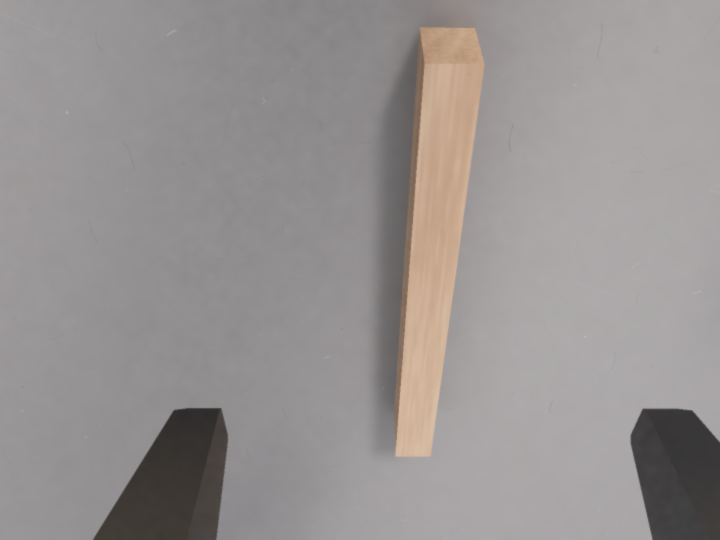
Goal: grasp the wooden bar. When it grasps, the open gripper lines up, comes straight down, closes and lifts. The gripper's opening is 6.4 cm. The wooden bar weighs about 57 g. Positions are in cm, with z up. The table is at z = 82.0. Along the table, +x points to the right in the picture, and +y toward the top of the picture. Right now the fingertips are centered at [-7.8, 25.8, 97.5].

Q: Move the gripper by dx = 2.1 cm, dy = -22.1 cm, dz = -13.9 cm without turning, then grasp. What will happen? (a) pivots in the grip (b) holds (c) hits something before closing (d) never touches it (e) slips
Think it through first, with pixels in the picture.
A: Open fingertips: [360, 441] and [484, 442]
Their height above the table: 1.6 cm
Way in: clear.
The fingers overlap it by 0.9 cm from their tips.
Width at the pads: 1.7 cm
Once gripped, the pads press on it head-on.
Weight: about 57 g
Center of mass: [426, 289], 10.6 cm horizontally from the middle of where it's gripped
The pads can hold that.
Answer: b

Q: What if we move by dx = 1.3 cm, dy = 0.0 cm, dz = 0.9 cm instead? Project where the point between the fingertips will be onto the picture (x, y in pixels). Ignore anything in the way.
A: [526, 476]

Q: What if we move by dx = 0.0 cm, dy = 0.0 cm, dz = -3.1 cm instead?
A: [418, 283]
